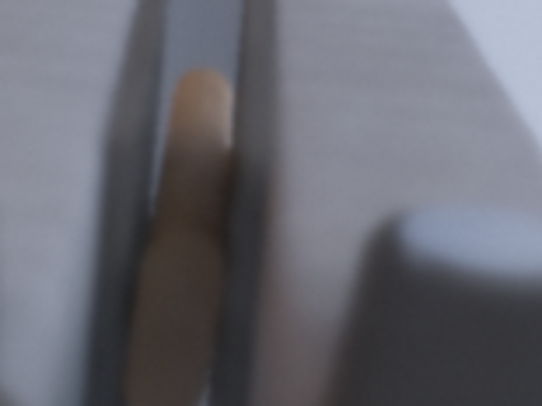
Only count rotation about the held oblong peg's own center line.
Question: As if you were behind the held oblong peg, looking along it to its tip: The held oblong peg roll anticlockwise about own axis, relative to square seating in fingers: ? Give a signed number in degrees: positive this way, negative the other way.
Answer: -4
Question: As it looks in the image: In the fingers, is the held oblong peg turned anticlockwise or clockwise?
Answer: Clockwise
